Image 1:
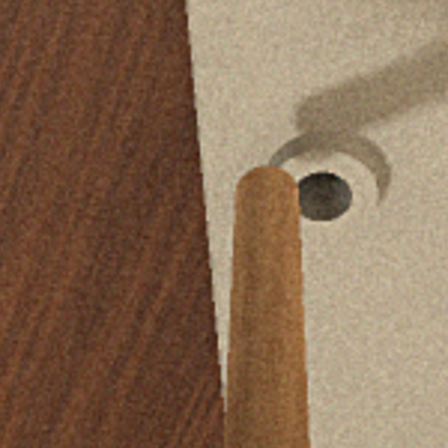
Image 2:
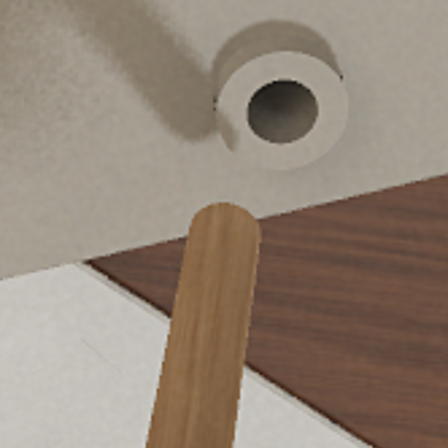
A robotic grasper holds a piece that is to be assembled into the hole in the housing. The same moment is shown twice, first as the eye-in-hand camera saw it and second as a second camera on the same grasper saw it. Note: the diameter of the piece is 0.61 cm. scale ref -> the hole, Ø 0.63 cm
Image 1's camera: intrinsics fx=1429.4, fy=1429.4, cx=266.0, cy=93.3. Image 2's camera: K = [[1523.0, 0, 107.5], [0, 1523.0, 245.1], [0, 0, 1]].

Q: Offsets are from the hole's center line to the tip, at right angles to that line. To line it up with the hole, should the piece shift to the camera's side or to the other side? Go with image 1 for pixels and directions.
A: the other side
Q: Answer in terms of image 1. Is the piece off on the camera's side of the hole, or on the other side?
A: the camera's side
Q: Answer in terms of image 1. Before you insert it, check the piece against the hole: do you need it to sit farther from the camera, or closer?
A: Farther
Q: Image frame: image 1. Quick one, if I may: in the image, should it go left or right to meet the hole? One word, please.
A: right
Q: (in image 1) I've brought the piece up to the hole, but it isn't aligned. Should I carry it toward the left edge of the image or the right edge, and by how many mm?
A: The right edge, 5.4 mm
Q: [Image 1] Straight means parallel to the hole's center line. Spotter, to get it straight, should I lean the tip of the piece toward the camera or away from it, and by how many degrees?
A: Toward the camera, 9°
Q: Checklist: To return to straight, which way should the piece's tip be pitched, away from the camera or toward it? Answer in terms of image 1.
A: The tip should be pitched 9° toward the camera.
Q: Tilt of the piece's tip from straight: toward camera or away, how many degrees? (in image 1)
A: Away, 9°
